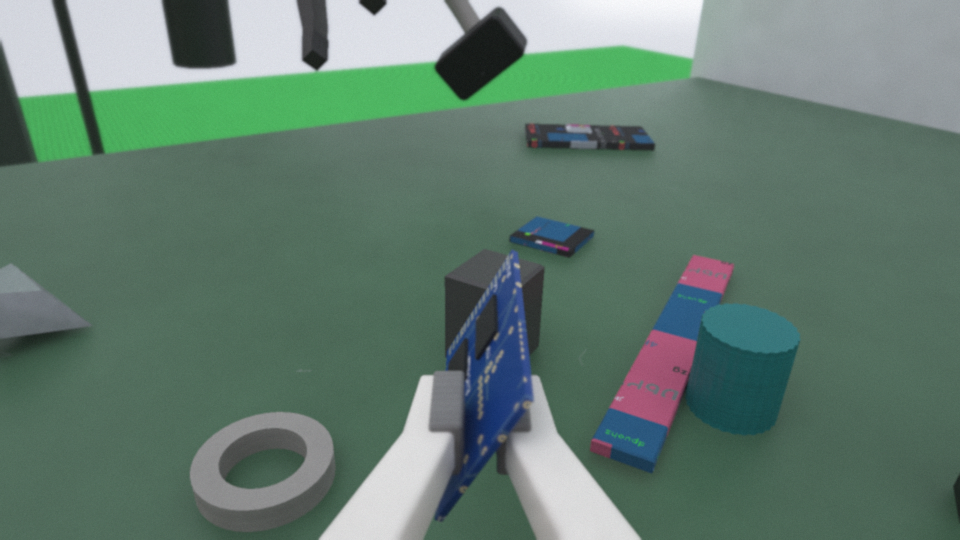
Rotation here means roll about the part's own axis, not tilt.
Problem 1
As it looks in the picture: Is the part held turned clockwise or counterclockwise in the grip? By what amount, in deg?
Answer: 28.5 deg clockwise
